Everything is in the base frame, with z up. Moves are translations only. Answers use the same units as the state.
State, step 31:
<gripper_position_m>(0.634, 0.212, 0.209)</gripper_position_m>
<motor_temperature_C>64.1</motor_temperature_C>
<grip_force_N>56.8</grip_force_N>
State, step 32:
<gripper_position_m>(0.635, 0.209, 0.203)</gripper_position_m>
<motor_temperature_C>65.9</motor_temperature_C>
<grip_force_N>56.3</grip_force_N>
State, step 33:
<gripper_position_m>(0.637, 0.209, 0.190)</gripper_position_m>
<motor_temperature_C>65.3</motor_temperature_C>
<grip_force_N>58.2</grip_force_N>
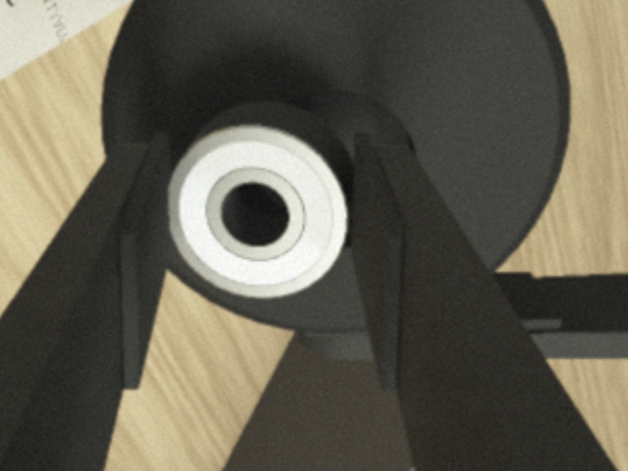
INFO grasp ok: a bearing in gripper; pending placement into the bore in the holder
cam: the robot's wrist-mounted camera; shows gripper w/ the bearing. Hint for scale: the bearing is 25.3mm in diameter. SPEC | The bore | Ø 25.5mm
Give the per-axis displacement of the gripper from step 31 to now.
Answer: (0.003, -0.003, -0.019)
